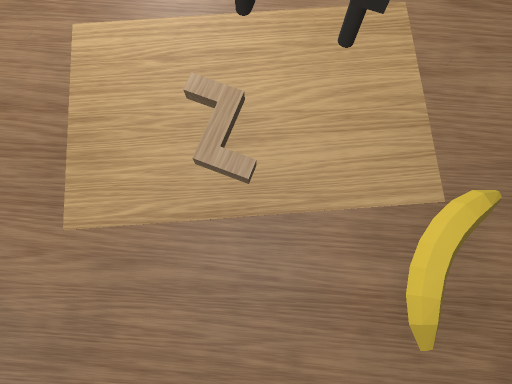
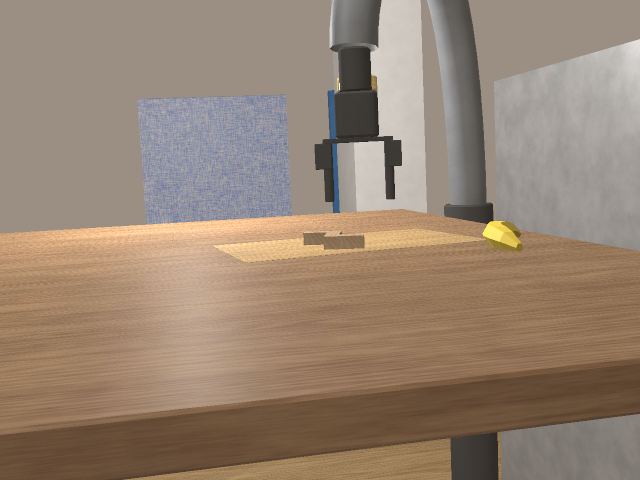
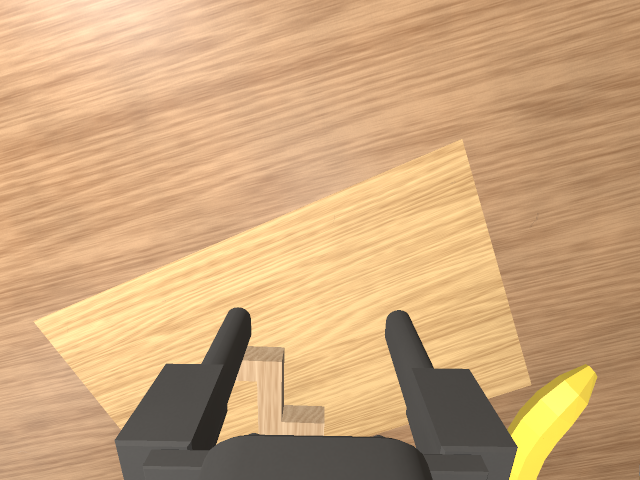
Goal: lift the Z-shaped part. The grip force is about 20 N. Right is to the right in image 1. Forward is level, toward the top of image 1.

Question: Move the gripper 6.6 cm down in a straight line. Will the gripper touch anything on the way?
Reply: Yes.
